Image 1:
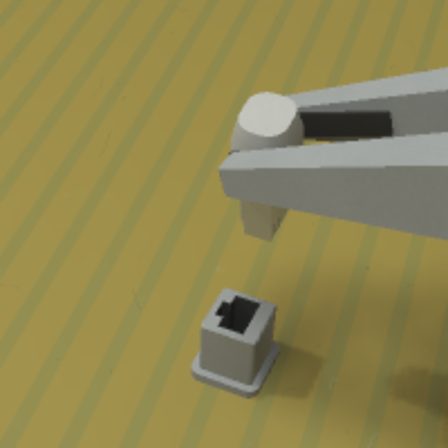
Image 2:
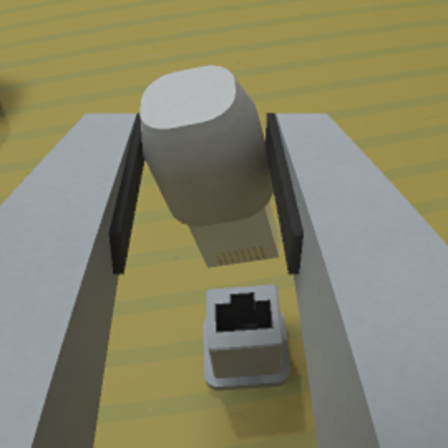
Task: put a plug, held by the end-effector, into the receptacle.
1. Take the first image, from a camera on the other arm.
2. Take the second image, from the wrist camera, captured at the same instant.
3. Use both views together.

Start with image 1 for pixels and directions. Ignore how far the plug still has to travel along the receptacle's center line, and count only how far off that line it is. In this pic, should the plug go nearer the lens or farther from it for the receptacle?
Farther

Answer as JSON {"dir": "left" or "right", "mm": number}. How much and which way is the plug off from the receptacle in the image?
{"dir": "right", "mm": 4.5}

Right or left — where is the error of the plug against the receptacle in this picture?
Right

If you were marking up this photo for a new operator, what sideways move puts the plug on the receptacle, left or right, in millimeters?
Left, 4.5 mm

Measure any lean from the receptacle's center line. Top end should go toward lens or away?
away

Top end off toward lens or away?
toward

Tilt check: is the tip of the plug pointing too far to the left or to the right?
right

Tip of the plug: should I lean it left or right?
Left.
